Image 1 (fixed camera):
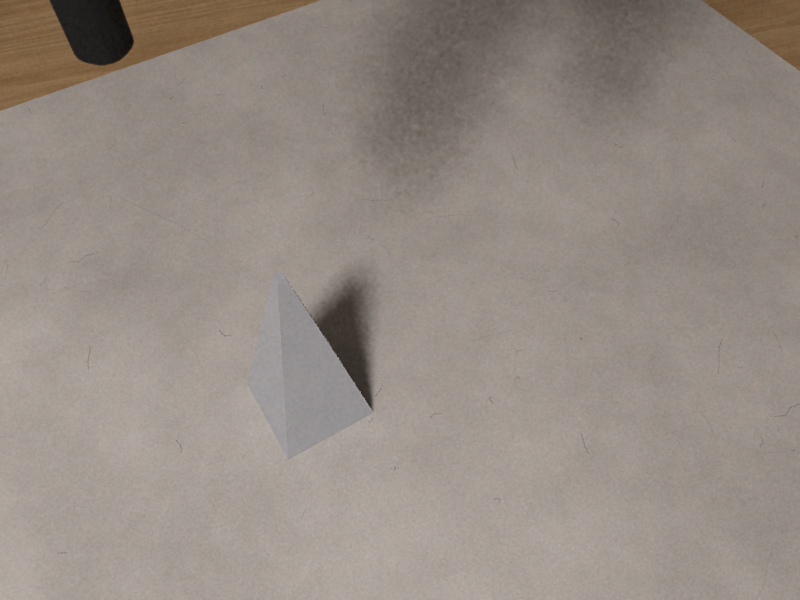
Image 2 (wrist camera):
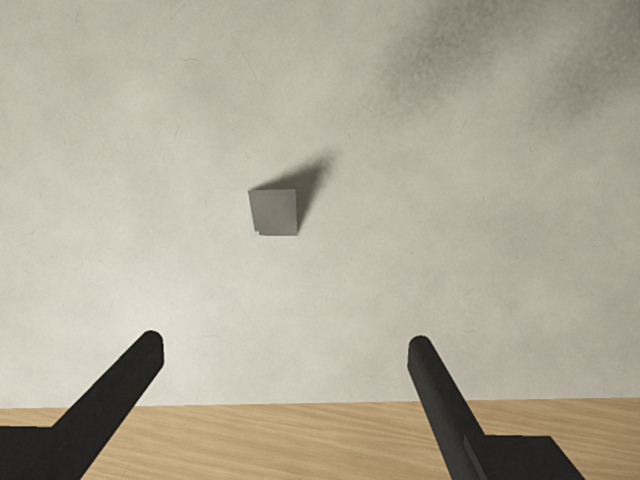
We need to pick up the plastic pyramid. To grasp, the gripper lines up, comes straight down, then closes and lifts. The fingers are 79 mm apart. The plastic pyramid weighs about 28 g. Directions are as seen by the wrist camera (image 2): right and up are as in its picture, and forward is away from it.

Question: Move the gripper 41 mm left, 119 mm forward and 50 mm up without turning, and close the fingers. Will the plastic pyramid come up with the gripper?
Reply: Yes.

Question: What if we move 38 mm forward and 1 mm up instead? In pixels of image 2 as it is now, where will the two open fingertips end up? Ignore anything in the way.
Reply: (197, 324) and (388, 327)

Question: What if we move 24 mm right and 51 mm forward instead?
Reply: (259, 320) and (436, 323)

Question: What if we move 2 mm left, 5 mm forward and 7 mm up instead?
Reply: (163, 324) and (396, 329)

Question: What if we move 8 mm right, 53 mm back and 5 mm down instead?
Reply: (112, 440) and (500, 447)

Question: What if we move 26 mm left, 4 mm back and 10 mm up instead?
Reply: (79, 321) and (328, 325)

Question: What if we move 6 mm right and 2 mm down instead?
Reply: (183, 357) and (425, 361)
